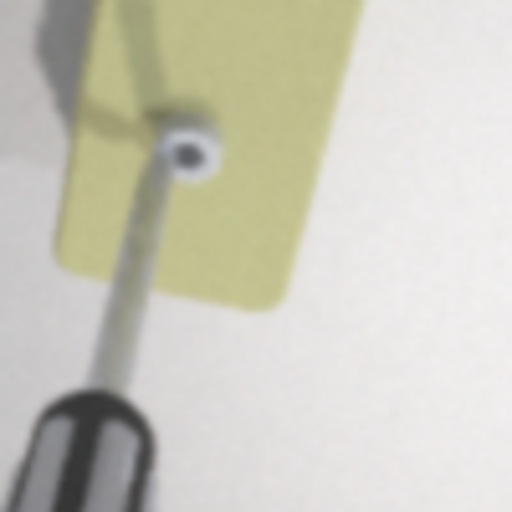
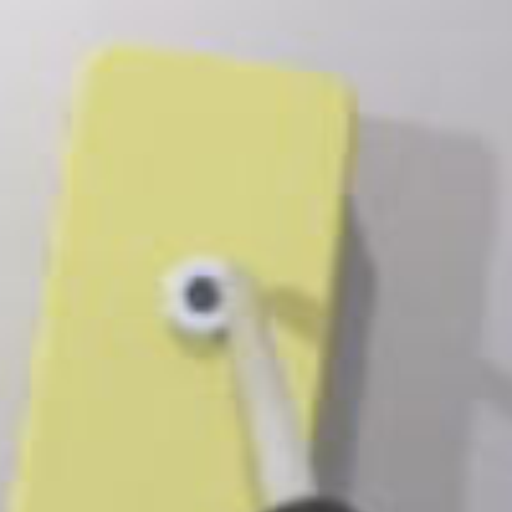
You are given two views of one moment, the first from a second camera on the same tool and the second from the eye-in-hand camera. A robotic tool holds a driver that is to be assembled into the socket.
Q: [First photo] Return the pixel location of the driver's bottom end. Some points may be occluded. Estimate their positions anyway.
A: (158, 167)
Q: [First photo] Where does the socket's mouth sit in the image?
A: (186, 156)
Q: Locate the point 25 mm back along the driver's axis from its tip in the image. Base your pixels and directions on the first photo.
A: (143, 230)
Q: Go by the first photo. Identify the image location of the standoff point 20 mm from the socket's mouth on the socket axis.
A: (168, 253)
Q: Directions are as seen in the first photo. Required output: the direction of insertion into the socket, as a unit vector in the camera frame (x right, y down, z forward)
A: [0.16, -0.58, 0.79]
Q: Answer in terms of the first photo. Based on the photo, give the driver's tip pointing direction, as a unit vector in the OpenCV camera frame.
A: [0.12, -0.27, 0.96]
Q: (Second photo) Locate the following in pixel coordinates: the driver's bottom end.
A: (236, 285)
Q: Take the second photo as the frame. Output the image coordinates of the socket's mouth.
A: (203, 295)
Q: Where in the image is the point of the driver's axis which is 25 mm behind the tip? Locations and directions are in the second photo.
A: (252, 348)
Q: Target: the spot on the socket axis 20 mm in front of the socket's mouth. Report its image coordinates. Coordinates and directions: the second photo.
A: (222, 279)
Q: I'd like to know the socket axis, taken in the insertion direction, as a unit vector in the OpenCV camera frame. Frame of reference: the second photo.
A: [-0.16, 0.16, 0.97]
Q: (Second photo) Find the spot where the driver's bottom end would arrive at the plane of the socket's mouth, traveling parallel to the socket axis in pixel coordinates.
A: (234, 287)
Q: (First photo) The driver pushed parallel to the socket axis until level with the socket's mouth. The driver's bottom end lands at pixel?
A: (159, 159)
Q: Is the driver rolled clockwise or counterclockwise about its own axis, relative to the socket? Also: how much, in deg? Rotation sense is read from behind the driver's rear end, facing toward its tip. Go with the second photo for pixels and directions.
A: Hard to tell from this view: somewhere between 12.0° clockwise and 20.0° counterclockwise. A closer look or another angle would help.
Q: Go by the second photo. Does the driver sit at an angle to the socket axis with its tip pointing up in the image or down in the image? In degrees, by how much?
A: 20.3° up
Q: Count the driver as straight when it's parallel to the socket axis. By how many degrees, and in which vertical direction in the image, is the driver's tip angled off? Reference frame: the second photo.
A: 20.3° up
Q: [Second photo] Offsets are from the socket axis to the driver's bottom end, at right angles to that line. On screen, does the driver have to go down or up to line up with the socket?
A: Down
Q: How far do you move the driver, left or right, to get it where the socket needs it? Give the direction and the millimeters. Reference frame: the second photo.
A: 4 mm left
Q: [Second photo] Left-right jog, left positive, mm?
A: 4 mm
